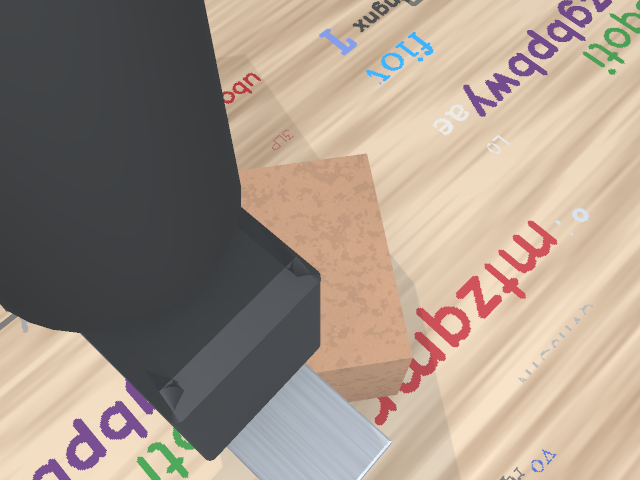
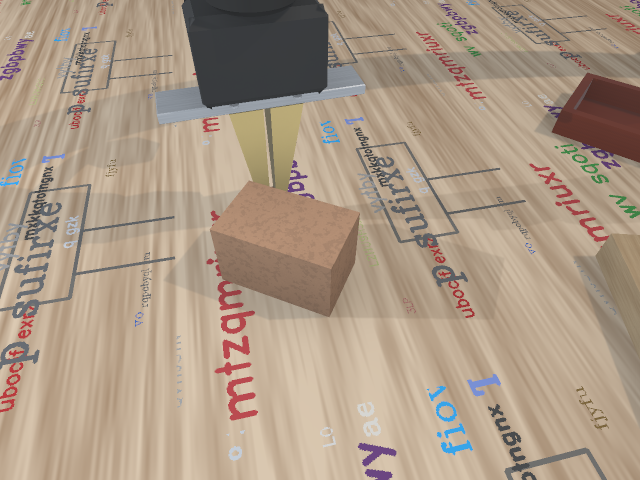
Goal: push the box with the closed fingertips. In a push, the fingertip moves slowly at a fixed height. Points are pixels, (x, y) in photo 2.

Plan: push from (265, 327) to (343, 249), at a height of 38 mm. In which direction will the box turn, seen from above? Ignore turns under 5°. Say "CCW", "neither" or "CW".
CCW
